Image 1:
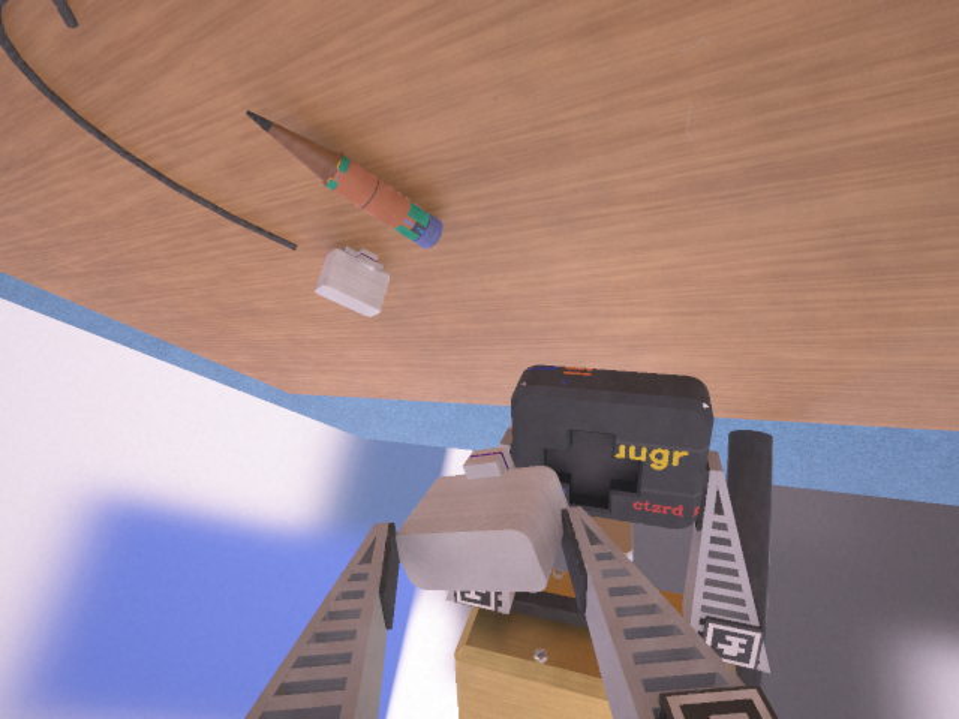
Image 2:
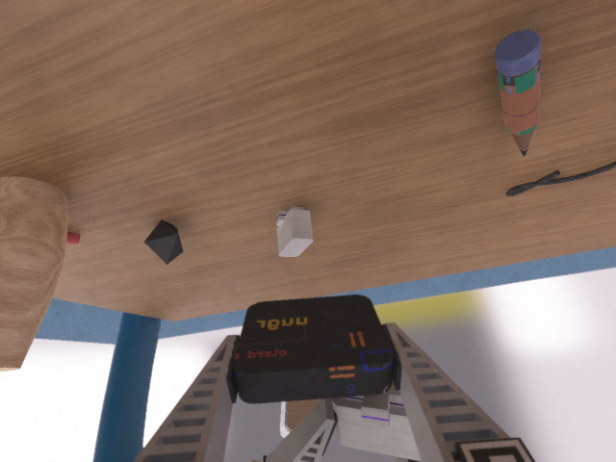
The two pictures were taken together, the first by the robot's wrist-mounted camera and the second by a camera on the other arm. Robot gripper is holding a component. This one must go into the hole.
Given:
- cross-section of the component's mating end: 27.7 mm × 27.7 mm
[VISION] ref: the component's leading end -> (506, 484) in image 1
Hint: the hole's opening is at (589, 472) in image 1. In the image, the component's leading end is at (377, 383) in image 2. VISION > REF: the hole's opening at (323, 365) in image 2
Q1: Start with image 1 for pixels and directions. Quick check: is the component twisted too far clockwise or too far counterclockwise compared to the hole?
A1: counterclockwise
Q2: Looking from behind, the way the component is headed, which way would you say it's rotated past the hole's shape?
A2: Counterclockwise.
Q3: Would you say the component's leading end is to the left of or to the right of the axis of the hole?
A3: Left
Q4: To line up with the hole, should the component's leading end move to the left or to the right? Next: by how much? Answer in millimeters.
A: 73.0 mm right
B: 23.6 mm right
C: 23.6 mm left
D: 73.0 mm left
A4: B
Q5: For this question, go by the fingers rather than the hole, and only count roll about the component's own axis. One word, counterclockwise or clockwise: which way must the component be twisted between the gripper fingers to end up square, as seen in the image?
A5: clockwise
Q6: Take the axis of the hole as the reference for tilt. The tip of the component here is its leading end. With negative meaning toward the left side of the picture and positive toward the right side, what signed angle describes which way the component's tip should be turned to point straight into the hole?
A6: -5°
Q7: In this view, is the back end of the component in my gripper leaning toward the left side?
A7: Yes
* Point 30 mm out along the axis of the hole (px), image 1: (578, 543)
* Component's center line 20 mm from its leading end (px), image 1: (482, 528)
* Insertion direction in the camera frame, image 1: [0.29, -0.44, 0.85]
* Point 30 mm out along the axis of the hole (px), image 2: (326, 419)
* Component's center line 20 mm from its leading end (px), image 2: (380, 415)
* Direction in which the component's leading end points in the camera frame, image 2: [-0.15, -0.92, -0.36]
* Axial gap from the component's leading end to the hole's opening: 13.9 mm
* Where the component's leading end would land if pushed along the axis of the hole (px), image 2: (377, 357)
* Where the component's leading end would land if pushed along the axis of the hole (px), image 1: (516, 457)
